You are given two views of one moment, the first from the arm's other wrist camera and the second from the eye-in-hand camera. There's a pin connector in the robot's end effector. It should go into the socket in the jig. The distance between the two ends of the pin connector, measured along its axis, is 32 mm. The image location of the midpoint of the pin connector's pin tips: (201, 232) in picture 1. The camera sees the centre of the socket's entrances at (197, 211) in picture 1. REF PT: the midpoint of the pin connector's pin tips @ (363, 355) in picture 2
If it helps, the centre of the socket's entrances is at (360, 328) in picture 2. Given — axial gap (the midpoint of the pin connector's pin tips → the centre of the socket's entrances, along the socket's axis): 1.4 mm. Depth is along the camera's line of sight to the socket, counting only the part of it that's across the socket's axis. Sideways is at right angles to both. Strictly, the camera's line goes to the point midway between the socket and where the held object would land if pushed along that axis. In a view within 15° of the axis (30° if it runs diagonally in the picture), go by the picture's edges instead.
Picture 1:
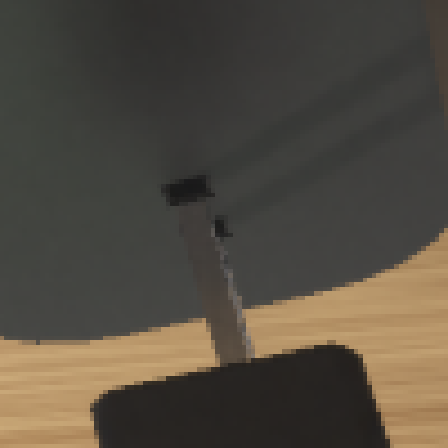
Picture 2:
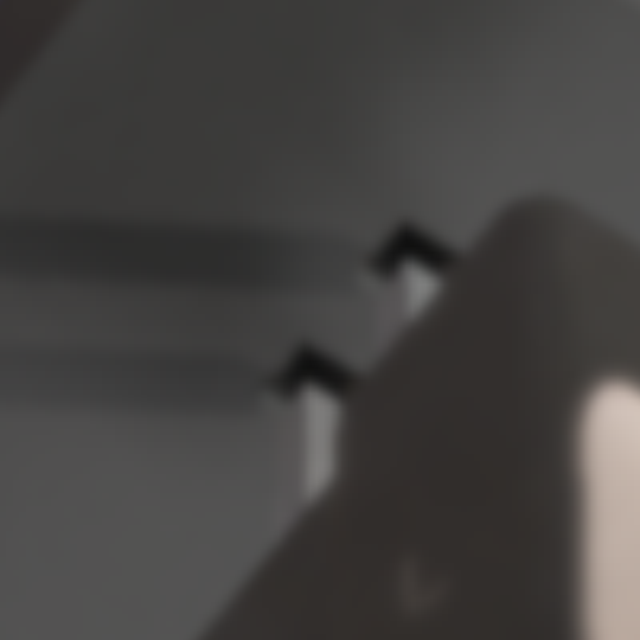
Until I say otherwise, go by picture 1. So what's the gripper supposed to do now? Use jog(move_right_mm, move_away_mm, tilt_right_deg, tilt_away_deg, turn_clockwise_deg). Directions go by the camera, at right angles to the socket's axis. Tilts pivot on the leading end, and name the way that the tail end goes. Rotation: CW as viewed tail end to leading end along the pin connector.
jog(0.1, 0.0, 0, 0, 0)
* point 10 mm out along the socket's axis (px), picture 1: (240, 368)
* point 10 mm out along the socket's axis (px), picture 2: (365, 538)
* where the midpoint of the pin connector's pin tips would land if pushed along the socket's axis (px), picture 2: (362, 329)
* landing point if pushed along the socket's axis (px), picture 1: (195, 212)
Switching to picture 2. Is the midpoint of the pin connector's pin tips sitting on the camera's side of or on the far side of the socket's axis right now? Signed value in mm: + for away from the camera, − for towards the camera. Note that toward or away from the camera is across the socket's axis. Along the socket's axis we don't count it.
0.0
